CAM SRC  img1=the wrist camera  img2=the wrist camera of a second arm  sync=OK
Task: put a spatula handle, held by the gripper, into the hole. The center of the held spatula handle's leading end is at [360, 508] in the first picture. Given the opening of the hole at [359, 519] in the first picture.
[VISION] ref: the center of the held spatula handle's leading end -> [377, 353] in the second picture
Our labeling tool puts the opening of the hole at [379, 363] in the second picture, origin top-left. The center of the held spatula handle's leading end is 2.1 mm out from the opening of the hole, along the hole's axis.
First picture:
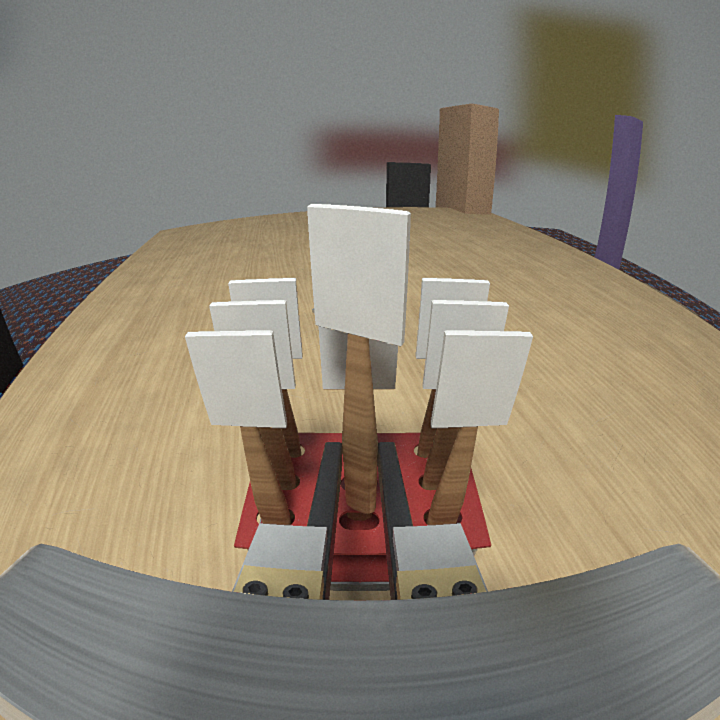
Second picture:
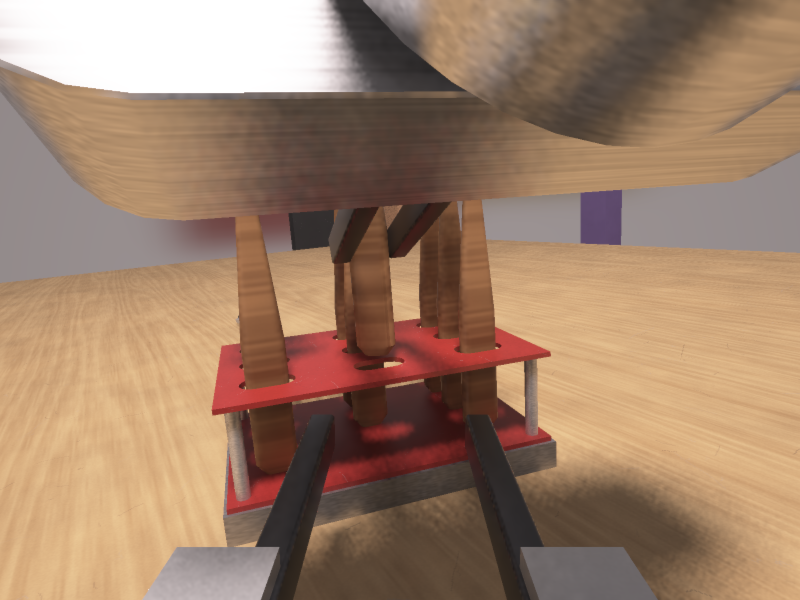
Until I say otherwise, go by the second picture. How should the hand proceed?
Turn the spatula handle 26.7 degrees counterclockwise, as seen from its back end. Move the spatula handle 5.7 mm toward the camera. Then guide it straight in.
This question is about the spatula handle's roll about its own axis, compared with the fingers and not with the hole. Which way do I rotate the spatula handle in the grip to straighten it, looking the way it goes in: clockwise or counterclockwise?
counterclockwise
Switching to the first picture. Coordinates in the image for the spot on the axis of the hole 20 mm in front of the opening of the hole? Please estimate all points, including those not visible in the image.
[359, 497]
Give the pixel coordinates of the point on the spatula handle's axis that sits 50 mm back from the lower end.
[359, 441]
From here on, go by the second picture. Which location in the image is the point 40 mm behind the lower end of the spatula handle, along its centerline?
[368, 253]
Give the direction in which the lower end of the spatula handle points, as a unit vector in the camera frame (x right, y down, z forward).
[0.07, 0.97, 0.22]
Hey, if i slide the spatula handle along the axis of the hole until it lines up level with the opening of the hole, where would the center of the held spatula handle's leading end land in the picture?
[377, 359]
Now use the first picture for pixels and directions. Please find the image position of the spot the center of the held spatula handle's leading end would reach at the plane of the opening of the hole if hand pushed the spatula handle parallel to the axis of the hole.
[360, 510]
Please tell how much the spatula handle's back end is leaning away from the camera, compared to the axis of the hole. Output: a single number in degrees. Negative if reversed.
-1.6
